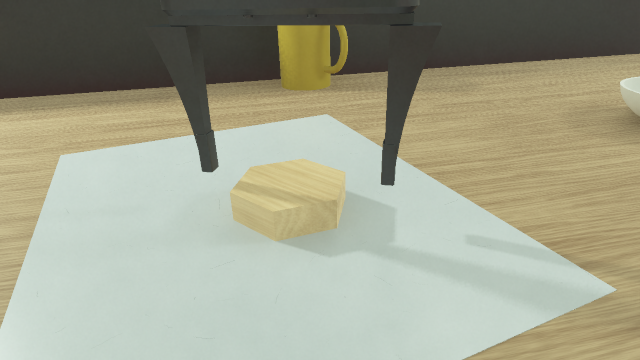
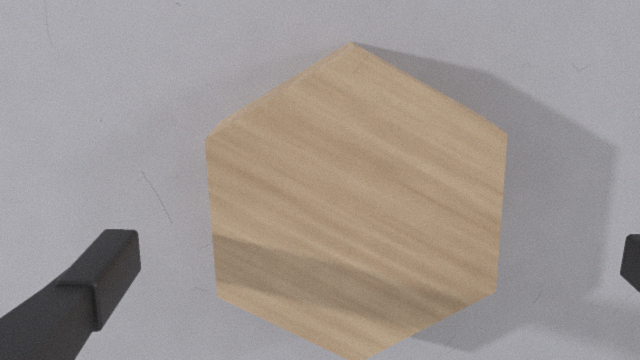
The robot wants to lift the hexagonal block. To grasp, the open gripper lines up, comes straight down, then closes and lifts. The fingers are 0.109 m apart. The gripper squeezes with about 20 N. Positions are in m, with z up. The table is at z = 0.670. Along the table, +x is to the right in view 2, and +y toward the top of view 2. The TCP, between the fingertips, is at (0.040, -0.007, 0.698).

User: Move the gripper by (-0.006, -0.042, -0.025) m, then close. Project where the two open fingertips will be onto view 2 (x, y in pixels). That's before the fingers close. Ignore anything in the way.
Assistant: (156, 352) and (536, 355)

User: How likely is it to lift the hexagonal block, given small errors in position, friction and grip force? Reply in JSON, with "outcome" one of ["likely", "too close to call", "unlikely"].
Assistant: {"outcome": "unlikely"}

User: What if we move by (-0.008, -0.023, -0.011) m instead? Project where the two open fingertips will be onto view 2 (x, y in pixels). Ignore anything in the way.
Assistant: (128, 316) and (555, 320)
